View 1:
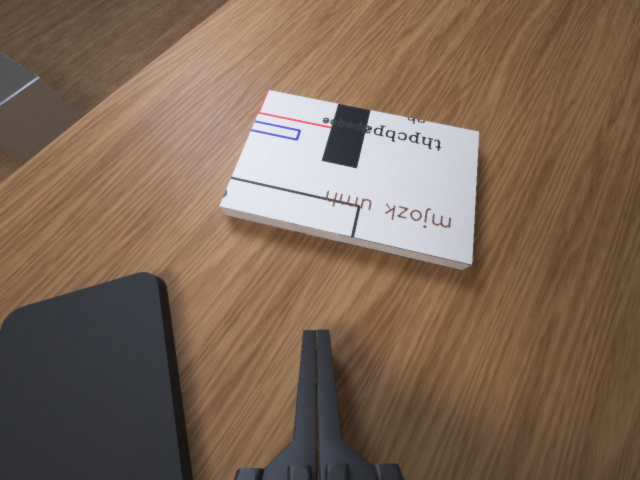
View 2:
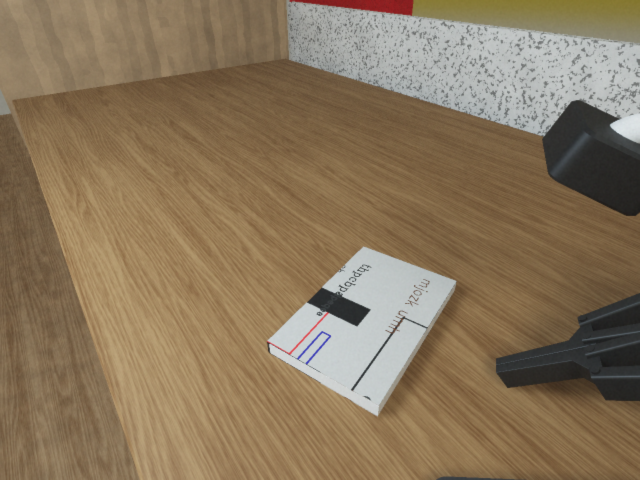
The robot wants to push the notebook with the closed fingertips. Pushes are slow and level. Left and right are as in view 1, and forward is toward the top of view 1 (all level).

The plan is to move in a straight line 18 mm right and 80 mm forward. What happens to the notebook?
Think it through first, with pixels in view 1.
The push goes from [316, 341] to [347, 195].
In view 1, it goes mostly up.
The center of mass is at [356, 172].
The push's line passes through the center of mass.
Pushing up, through the center of mass, slides it with almost no turn.
Answer: It slides along with almost no turn.

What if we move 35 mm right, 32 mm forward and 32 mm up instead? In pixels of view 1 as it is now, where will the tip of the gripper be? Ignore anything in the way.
[402, 257]

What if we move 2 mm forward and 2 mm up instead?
[315, 336]
